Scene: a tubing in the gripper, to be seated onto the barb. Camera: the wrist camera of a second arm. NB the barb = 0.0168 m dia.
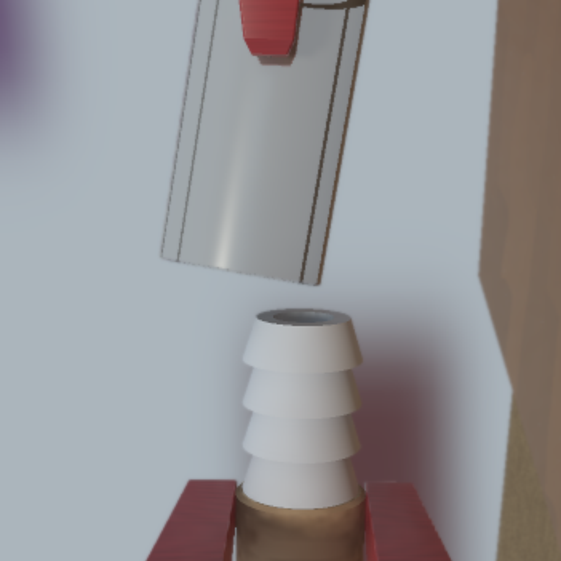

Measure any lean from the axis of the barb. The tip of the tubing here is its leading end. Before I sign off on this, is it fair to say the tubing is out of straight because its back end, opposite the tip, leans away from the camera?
Yes

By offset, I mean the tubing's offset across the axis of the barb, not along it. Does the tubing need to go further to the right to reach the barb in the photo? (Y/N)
Y

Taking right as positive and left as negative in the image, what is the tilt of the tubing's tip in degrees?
-9°

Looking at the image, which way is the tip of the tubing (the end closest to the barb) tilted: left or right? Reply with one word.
left
